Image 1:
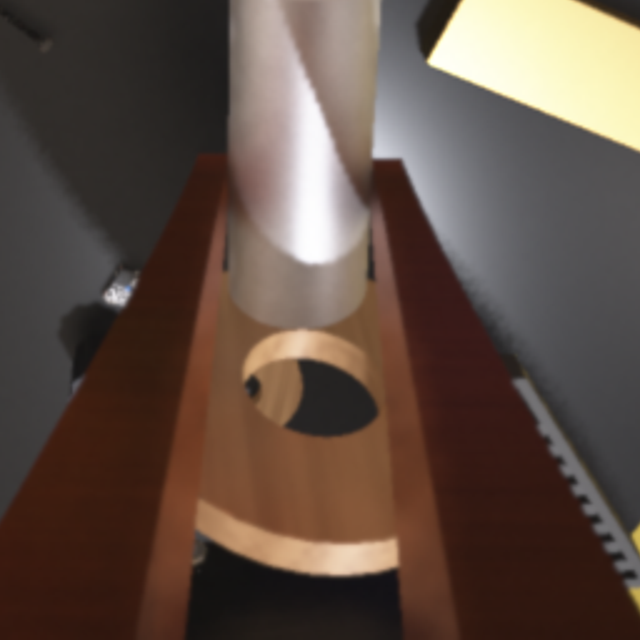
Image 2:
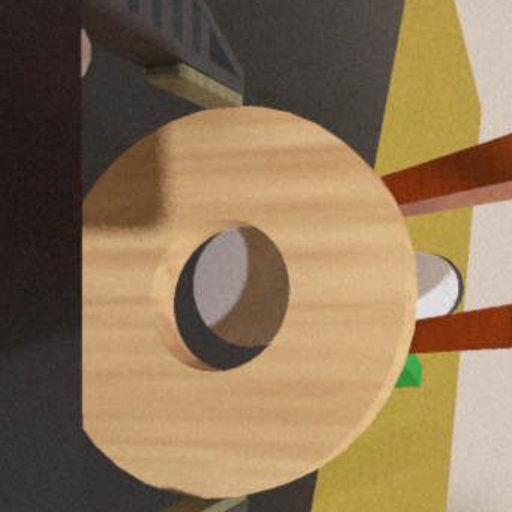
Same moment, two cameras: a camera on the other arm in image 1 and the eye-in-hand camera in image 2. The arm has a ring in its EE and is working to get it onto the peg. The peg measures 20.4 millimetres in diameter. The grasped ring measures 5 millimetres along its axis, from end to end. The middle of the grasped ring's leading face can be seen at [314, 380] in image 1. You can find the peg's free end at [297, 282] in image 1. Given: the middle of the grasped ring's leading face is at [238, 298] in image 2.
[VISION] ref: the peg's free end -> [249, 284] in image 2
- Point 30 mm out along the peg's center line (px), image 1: [292, 445]
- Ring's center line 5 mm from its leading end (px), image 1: [309, 408]
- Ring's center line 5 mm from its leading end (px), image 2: [218, 294]
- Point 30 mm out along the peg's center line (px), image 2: [120, 283]
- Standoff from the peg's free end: 13 mm
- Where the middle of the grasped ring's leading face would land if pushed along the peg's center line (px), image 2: [280, 297]
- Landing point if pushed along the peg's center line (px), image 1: [317, 306]

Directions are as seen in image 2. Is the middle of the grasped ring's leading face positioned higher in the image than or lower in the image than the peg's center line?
Lower

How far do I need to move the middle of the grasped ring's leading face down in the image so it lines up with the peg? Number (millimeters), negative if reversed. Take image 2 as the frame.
-2

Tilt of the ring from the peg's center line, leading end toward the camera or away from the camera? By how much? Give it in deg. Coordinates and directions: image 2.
Toward, 1°

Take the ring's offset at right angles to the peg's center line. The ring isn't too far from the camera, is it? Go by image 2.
No, it isn't.

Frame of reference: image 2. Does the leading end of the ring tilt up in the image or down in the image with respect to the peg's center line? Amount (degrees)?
Down, 7°

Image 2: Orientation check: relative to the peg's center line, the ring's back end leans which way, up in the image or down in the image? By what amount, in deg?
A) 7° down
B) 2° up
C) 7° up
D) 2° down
C

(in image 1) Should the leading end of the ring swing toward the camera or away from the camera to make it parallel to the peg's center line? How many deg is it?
0°
